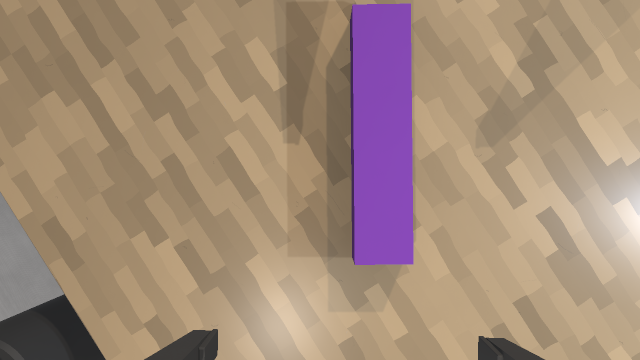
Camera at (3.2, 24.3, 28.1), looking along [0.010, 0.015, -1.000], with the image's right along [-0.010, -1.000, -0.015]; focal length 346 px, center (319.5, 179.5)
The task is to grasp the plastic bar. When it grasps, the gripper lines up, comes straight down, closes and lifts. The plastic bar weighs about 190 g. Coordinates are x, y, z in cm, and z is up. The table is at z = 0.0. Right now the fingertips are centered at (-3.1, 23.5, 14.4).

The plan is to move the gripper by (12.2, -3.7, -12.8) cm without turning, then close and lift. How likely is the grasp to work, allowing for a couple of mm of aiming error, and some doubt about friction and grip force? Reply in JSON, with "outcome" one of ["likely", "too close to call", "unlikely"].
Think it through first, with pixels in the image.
Open fingertips: (316, 106) and (449, 108)
Their height above the table: 1.6 cm
Way in: clear.
The fingers overlap it by 0.9 cm from their tips.
Width at the pads: 4.2 cm
Once gripped, the pads press on it head-on.
Weight: about 190 g
Center of mass: (380, 136), 2.2 cm horizontally from the middle of where it's gripped
The pads can hold that.
Answer: {"outcome": "likely"}
